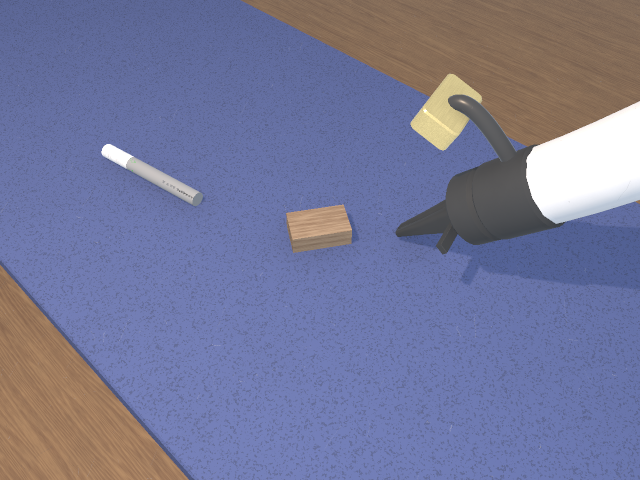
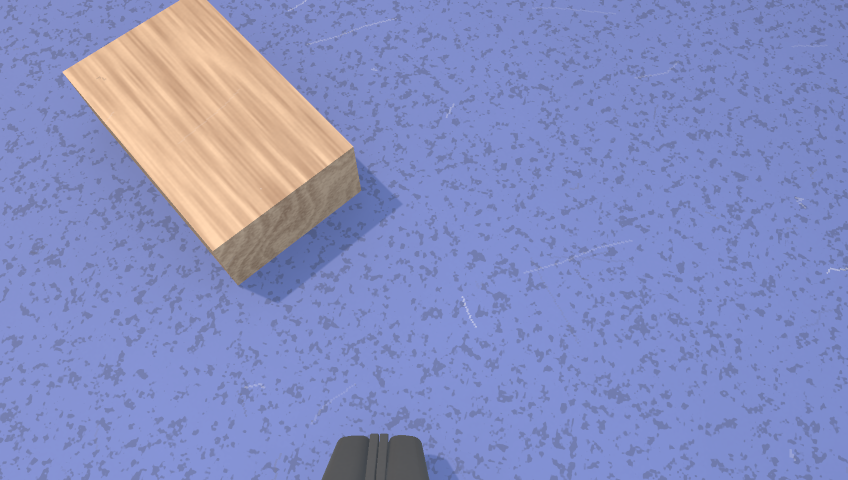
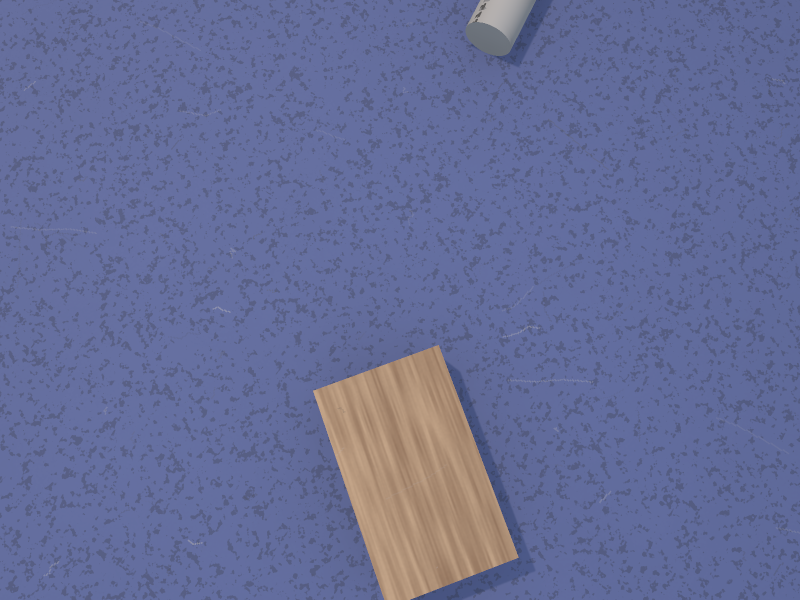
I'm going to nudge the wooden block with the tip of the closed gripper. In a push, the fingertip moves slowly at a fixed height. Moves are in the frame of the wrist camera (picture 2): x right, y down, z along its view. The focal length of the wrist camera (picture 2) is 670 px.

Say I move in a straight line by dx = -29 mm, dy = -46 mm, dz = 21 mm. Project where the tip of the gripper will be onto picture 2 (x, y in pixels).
[258, 214]

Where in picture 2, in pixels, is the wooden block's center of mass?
[216, 133]

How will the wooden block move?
It slides along with almost no turn.

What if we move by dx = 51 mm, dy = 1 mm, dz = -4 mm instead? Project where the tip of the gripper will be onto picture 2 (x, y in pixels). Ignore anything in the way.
[648, 457]
